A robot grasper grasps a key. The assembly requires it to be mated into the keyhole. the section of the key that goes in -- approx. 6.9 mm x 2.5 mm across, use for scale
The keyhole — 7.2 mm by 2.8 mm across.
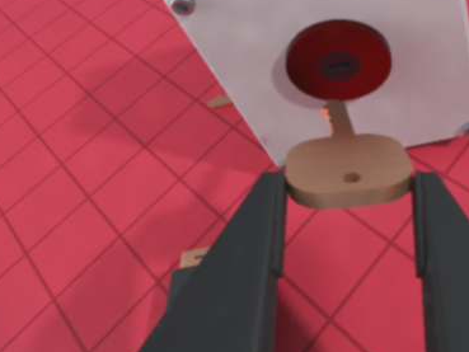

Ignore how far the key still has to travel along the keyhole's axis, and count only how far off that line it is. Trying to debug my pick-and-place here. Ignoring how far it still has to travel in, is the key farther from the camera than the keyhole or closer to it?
Farther
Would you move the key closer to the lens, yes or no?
Yes
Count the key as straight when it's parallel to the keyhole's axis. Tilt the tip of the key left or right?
Right
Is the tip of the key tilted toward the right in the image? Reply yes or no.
no
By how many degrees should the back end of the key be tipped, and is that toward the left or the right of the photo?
5°, toward the left.
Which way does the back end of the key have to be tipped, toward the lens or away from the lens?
Away from the lens
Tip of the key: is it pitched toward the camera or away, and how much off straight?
Away, 29°
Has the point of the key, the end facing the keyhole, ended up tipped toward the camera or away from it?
Away from it
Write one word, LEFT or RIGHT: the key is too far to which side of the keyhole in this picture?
LEFT
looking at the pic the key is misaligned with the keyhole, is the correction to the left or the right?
to the right
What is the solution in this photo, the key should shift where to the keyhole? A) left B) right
B
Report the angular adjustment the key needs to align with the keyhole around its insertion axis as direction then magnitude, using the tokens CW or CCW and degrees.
CCW 15
